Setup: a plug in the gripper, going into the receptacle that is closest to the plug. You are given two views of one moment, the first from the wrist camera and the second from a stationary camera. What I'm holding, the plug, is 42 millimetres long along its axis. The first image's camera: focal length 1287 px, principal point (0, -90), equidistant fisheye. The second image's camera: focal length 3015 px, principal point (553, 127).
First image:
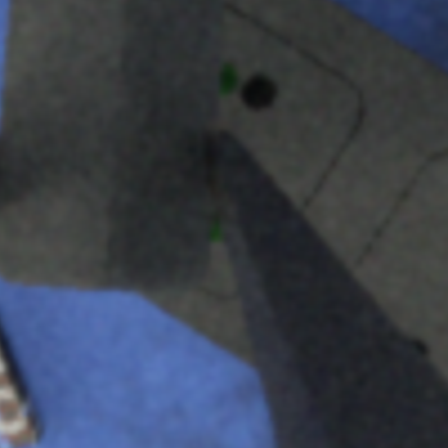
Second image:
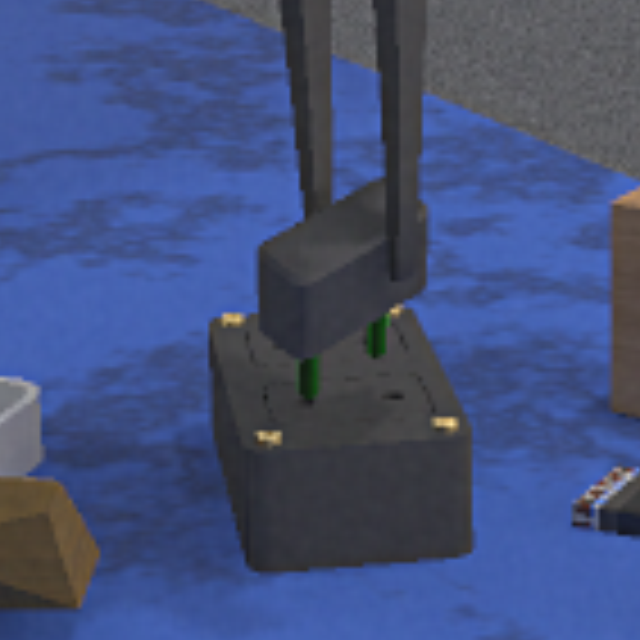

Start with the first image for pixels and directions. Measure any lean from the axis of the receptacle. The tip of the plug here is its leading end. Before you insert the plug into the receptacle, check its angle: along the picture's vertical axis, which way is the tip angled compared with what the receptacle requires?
Down
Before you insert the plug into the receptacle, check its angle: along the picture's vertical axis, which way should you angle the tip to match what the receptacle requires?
Up
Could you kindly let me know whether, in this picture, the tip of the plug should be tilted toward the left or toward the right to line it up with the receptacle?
The tip should be tilted toward the left.
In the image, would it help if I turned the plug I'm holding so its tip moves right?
No
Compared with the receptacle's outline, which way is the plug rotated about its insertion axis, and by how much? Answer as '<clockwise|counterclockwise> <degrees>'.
counterclockwise 33
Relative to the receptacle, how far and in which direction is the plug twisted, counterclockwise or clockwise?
It's twisted 33° counterclockwise.
